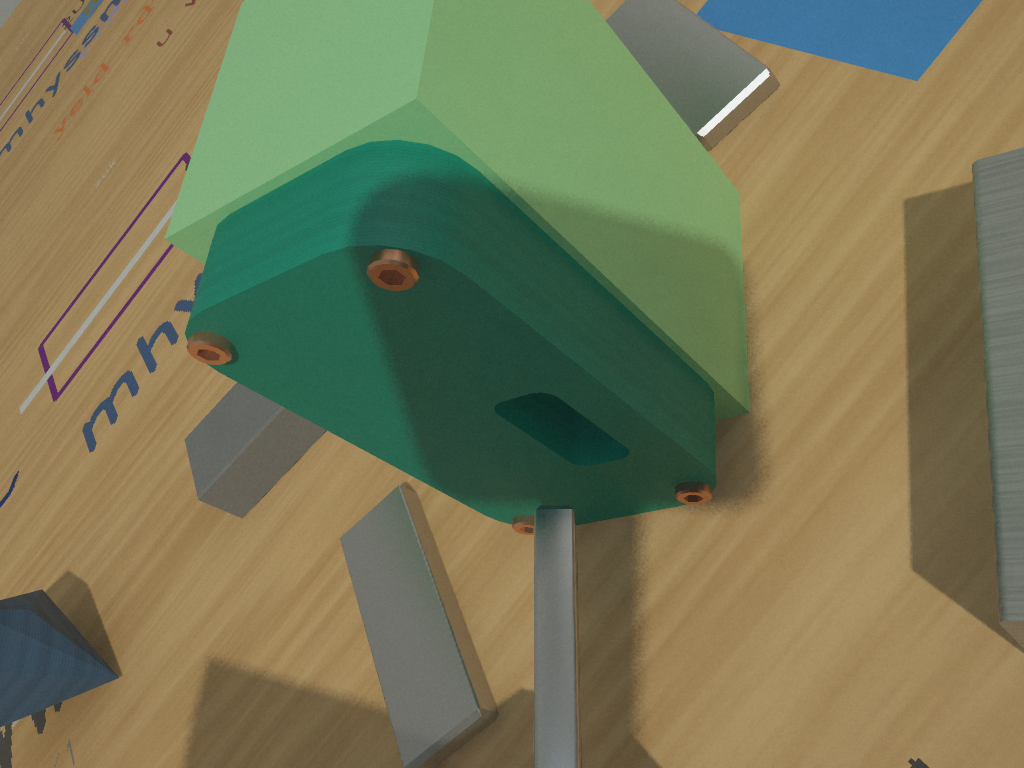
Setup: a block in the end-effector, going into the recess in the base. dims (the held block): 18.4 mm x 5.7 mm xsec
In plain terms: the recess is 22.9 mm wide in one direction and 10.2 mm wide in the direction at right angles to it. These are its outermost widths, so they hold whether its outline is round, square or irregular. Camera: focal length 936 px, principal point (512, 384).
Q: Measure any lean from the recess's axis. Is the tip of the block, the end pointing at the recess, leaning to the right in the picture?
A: No
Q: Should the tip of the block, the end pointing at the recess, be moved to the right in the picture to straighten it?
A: Yes
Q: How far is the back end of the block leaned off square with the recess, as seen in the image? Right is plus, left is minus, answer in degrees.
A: 4°
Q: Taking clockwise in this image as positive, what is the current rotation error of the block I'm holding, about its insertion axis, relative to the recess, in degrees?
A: +32°
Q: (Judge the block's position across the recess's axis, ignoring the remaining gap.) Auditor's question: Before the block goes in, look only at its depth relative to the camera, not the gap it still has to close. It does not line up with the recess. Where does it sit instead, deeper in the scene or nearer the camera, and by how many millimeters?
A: Deeper in the scene, 14.1 mm
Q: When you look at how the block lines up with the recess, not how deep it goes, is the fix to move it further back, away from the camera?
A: No
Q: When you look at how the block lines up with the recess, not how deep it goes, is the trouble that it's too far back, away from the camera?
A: Yes
